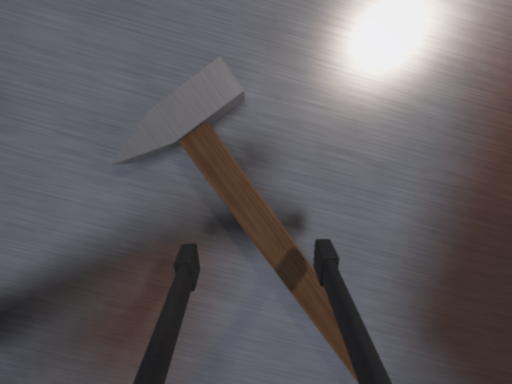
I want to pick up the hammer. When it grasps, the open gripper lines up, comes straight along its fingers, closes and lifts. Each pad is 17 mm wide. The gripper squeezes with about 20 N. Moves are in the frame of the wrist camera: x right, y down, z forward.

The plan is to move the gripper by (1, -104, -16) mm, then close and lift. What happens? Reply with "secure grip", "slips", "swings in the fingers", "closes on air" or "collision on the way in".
closes on air

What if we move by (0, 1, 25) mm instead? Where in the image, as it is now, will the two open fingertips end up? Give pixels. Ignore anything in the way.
(206, 249) and (305, 245)

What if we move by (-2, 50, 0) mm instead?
(196, 342) and (311, 338)
